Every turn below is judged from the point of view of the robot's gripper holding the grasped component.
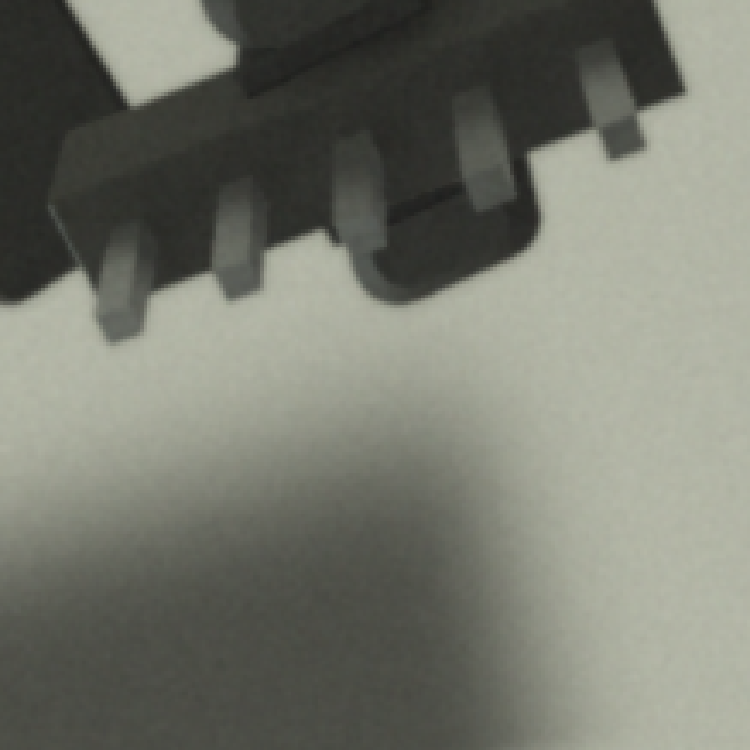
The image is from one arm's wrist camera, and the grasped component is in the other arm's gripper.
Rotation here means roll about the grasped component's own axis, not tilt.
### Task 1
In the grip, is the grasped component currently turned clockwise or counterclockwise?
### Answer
counterclockwise

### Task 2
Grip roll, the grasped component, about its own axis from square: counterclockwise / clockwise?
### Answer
counterclockwise
